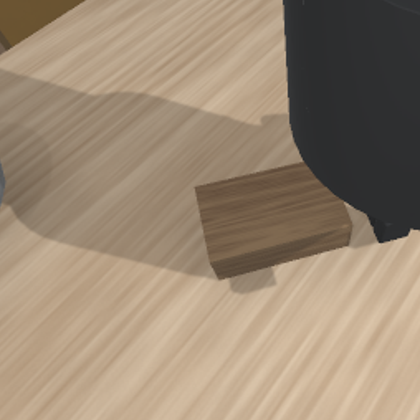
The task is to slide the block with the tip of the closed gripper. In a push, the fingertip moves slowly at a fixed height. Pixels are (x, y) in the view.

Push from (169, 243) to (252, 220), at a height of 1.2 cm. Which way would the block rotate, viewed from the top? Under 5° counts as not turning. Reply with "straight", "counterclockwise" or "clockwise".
straight

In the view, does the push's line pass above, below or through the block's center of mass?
Through it

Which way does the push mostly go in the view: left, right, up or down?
right
